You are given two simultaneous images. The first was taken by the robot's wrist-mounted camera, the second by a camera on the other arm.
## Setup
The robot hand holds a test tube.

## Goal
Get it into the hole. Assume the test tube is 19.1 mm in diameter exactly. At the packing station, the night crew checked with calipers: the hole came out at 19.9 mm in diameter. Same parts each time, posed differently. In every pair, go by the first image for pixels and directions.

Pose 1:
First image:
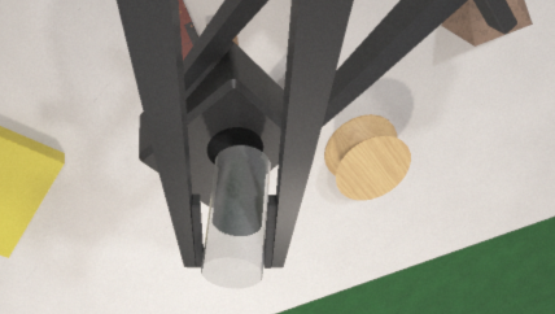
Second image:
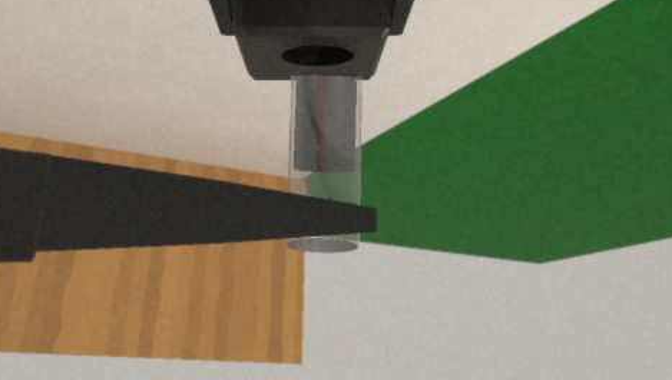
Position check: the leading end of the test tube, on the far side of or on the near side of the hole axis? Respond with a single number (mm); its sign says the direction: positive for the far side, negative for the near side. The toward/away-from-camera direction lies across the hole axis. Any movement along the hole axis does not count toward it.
+1
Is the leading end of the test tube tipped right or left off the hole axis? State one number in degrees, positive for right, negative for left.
+10
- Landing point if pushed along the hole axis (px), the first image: [241, 151]
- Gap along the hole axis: 5 mm

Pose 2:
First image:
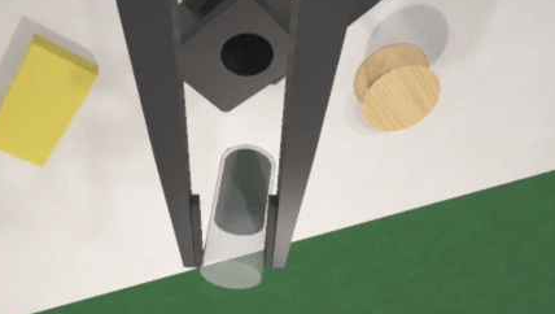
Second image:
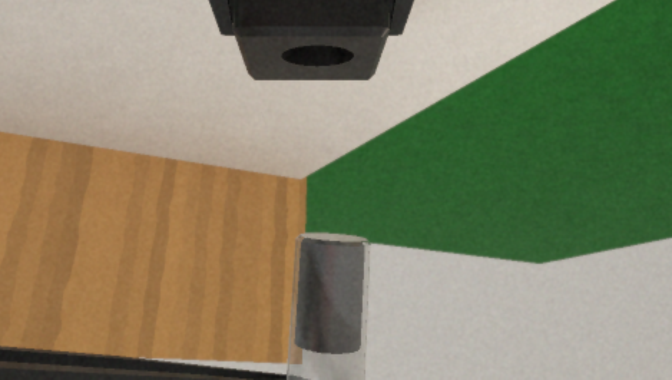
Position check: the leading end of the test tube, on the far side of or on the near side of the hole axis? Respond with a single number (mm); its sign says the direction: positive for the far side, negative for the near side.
+5
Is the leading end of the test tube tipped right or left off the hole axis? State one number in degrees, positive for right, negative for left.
+8
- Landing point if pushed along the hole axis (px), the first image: [247, 66]
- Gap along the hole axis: 47 mm

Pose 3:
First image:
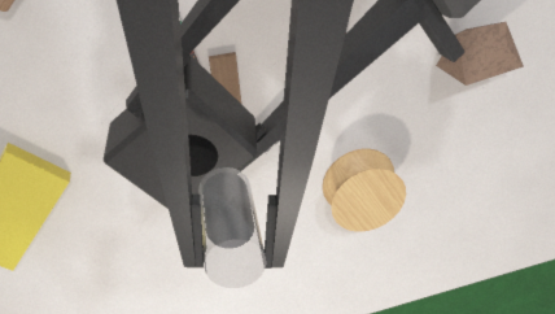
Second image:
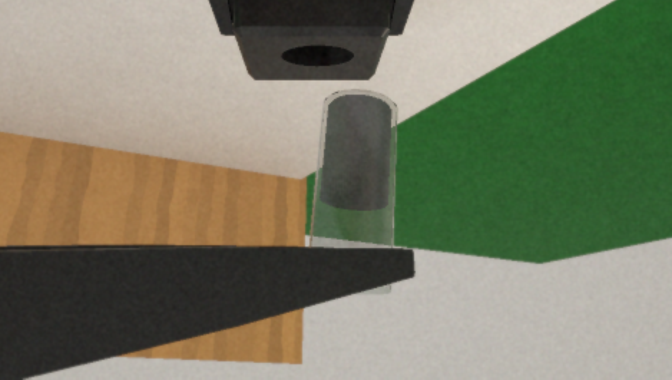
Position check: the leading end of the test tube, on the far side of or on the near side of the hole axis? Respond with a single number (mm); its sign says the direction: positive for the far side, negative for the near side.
+3
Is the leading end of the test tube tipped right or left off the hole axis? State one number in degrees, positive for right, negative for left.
-3
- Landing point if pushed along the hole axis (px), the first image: [224, 163]
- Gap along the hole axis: 14 mm

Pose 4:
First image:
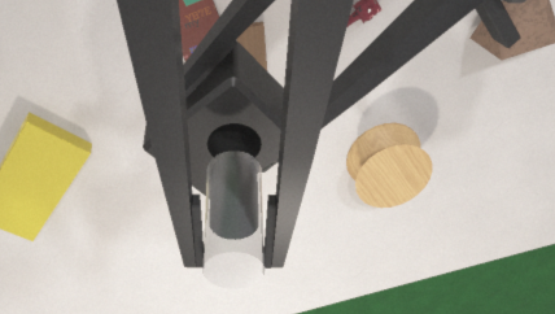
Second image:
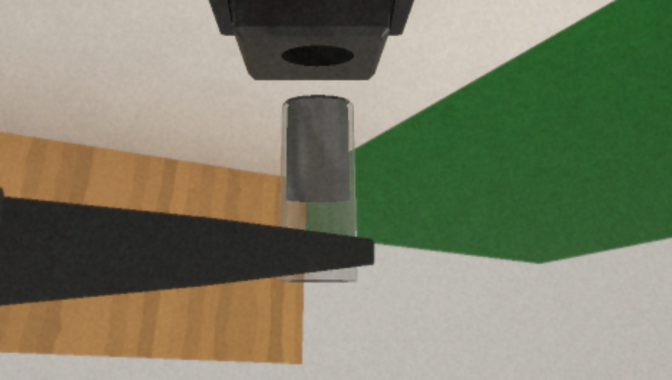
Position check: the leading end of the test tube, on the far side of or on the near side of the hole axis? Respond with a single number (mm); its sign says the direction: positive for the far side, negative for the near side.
0
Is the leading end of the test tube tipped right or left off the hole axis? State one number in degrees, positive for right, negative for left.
0
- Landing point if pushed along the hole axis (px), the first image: [234, 144]
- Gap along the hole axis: 13 mm

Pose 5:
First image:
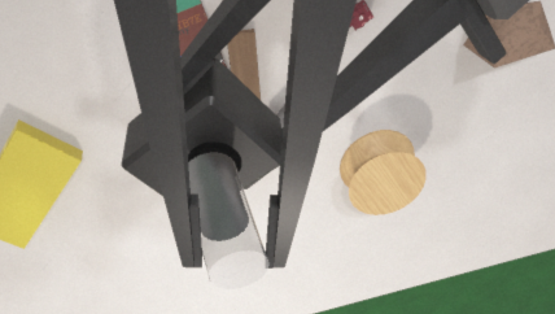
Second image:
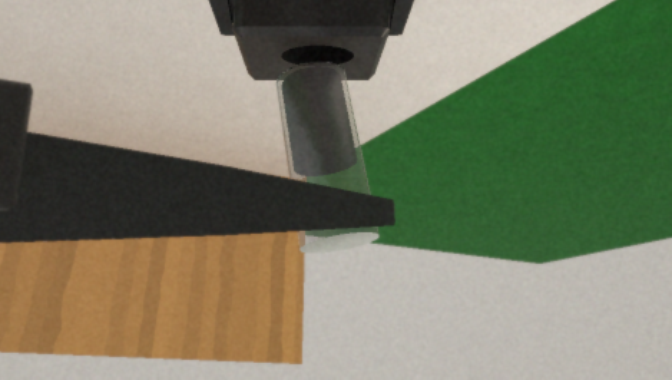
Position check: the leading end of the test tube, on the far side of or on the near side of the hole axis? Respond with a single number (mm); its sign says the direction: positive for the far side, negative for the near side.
-1
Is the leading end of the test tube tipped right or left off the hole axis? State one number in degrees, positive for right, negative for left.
-14
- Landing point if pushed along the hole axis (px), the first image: [209, 160]
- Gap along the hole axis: 5 mm

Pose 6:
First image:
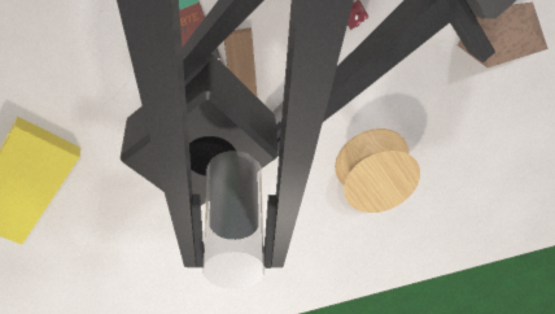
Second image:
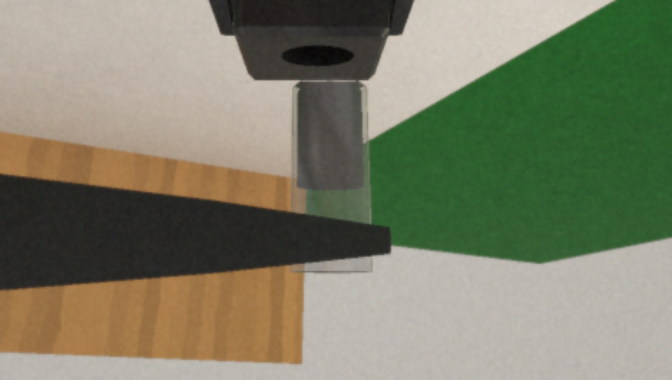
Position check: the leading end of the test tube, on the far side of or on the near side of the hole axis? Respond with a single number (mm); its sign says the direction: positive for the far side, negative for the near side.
-4
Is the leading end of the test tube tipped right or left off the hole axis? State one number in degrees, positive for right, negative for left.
0
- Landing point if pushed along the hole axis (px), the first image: [234, 149]
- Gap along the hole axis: 10 mm
